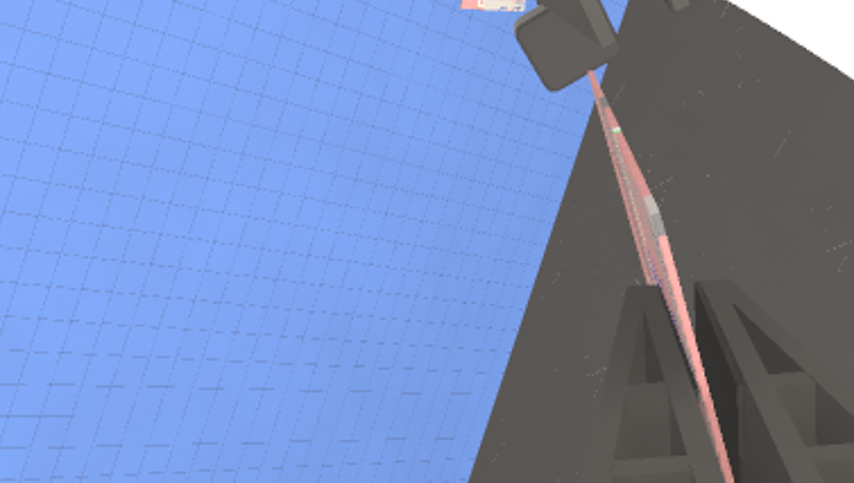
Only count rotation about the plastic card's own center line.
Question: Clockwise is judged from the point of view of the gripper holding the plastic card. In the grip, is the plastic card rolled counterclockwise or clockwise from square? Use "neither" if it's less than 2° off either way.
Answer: Counterclockwise
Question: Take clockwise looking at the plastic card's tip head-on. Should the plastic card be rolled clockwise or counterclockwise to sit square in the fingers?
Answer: Counterclockwise
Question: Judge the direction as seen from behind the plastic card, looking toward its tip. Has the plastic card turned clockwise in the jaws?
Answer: No
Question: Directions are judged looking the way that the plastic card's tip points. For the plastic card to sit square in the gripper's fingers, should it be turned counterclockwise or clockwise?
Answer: Clockwise
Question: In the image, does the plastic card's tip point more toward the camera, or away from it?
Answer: Away
